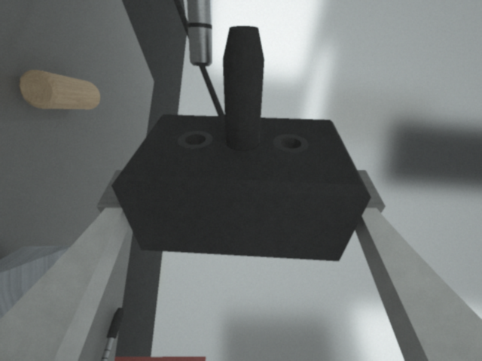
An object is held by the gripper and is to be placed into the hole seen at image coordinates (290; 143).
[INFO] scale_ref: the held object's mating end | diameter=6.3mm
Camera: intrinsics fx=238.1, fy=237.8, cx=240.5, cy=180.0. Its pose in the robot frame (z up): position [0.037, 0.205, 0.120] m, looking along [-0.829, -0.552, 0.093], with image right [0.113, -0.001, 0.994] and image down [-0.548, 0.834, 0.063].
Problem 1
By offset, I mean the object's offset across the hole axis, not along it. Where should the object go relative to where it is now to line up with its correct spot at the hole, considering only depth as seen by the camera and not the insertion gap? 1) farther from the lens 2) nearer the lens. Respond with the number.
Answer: 2
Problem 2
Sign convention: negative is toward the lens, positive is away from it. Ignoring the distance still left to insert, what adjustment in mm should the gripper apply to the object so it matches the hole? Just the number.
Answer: -4
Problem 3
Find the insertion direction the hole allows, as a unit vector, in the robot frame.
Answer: [-0.95, 0.28, 0.10]
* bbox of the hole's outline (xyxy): [280, 137, 301, 148]
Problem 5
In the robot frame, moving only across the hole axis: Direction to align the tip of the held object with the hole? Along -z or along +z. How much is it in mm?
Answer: 27 mm +z
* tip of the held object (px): (201, 66)
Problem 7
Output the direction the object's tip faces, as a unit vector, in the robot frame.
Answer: [-0.85, 0.52, 0.06]
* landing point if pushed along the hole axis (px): (207, 135)
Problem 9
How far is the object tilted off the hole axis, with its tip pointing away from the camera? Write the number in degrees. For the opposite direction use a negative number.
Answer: -15
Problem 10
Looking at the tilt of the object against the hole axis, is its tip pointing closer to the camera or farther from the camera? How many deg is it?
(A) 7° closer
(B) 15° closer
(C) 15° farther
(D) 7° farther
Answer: B
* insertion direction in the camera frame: [-0.01, 0.76, 0.65]
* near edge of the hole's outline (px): (292, 148)
